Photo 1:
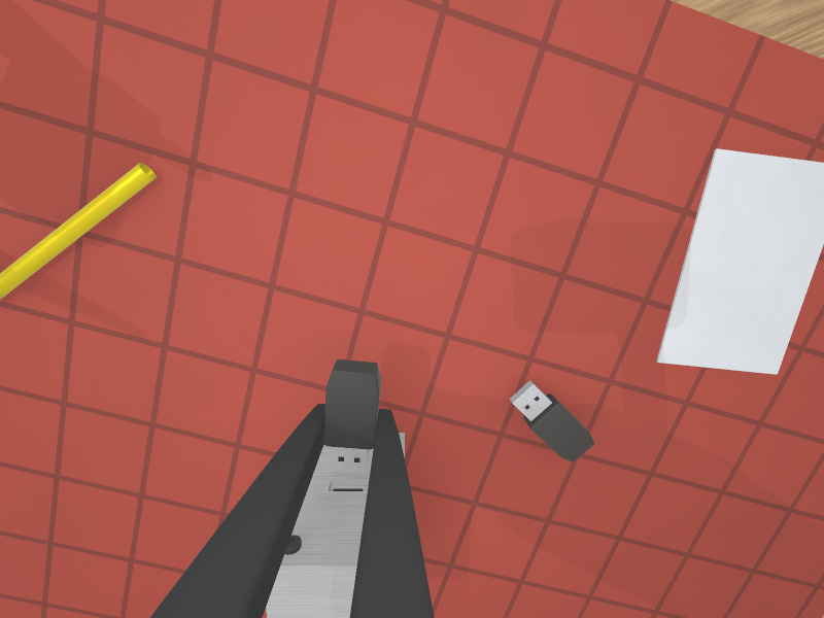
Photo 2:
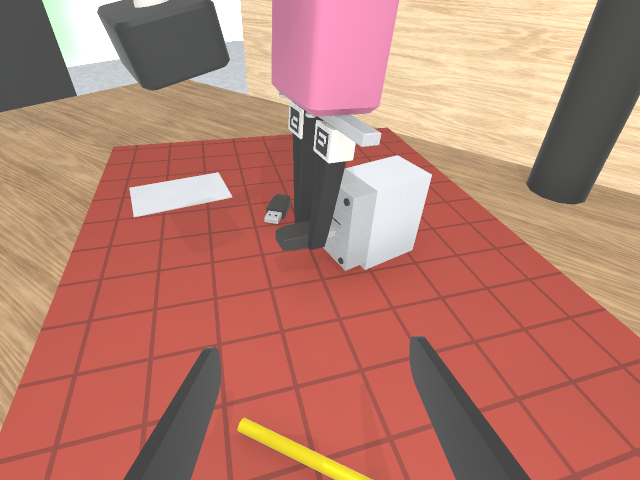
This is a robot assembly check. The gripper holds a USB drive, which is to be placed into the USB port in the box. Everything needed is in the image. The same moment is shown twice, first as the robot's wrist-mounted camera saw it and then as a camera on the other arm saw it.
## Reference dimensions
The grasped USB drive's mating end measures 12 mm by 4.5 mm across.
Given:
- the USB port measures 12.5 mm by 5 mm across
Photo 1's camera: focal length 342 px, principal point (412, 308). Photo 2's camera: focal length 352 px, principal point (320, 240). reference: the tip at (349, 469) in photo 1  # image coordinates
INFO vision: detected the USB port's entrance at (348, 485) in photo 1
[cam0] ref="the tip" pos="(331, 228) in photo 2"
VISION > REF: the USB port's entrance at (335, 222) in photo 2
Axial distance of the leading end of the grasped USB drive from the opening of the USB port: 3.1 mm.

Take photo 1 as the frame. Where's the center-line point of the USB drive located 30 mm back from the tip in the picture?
(354, 389)
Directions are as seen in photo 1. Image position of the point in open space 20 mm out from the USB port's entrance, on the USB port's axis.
(347, 431)
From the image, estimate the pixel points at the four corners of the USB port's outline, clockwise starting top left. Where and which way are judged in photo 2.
(330, 214), (340, 224), (340, 230), (330, 220)
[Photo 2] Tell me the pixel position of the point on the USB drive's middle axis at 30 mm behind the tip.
(291, 237)
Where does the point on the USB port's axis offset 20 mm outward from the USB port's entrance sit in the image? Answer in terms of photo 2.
(310, 230)
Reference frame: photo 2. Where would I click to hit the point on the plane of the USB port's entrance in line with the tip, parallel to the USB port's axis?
(335, 227)
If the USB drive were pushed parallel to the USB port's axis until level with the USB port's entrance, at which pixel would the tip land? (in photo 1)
(349, 477)
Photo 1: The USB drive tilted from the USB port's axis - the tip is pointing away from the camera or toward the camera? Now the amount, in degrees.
away, 4°
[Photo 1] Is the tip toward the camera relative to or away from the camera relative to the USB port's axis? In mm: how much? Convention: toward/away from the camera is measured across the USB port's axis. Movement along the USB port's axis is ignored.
away, 4.2 mm
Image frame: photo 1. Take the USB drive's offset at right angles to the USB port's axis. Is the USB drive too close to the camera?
No.
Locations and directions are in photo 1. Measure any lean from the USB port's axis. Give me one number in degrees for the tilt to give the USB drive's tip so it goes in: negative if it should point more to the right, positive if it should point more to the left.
-4°
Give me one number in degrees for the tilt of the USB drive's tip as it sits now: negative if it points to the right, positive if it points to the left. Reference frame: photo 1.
+4°
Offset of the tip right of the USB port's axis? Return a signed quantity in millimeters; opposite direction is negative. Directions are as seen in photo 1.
0.5
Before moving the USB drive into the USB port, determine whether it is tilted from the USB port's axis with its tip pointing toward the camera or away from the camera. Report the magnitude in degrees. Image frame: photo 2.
toward, 1°
